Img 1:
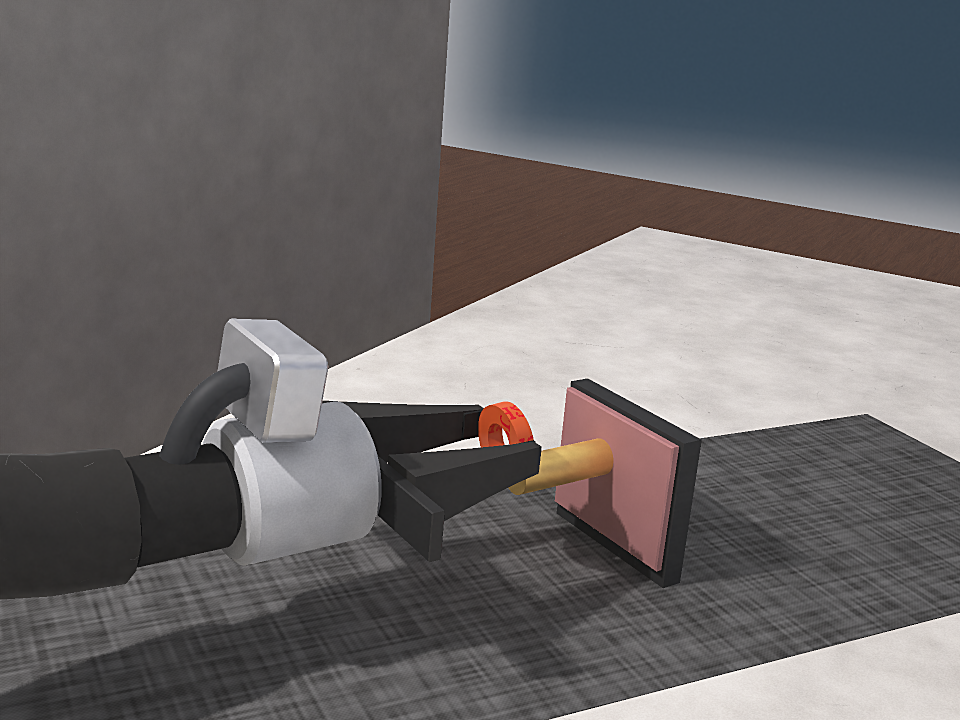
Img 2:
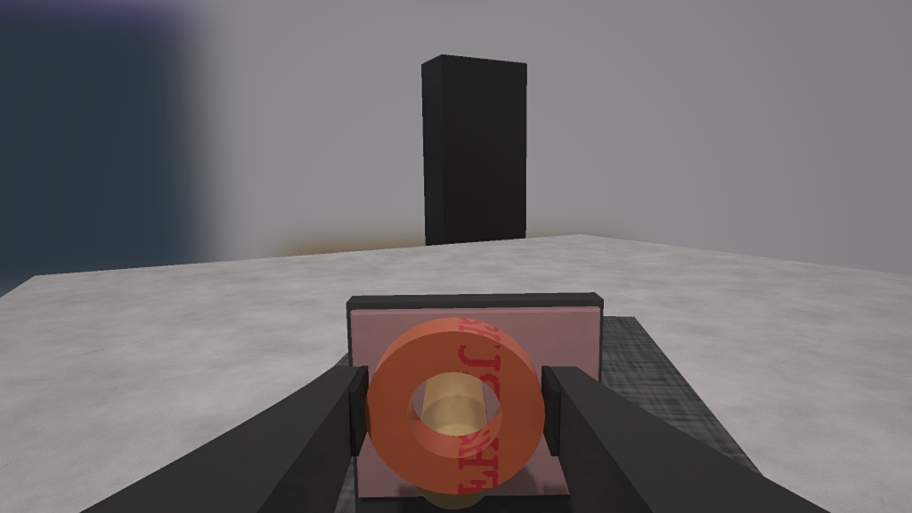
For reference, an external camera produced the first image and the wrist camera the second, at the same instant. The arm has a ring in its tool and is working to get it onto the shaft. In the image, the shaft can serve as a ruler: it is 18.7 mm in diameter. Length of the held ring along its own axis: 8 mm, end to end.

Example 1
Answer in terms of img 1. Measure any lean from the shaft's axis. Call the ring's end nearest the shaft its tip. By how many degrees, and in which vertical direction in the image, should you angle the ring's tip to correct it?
3° down
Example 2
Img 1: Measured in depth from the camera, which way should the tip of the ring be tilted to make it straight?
Away from the camera
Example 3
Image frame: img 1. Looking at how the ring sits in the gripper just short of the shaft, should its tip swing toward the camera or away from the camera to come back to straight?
Its tip should swing 4° away from the camera.
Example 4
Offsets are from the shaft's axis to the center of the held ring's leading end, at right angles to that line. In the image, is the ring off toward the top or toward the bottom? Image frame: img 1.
Top
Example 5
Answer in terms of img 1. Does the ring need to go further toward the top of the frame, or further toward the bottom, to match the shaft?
Further toward the bottom
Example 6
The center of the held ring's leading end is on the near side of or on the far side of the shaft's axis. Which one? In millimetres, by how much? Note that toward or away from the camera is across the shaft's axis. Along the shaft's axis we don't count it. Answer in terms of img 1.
near side, 11 mm
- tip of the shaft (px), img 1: (514,476)
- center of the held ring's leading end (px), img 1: (513,439)
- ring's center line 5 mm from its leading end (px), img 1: (504,441)
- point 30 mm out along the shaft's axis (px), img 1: (462,487)
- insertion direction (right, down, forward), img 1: [0.83, -0.13, 0.54]
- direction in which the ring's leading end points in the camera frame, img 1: [0.85, -0.20, 0.48]
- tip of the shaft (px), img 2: (453,472)
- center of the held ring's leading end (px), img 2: (455,396)
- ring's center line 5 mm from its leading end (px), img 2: (454,407)
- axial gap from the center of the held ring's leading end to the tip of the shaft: 3 mm
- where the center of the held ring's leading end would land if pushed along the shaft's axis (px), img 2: (455,390)
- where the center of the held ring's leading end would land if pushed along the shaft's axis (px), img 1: (519,438)
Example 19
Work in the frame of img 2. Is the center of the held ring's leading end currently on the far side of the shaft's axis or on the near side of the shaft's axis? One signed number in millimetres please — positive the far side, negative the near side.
-20
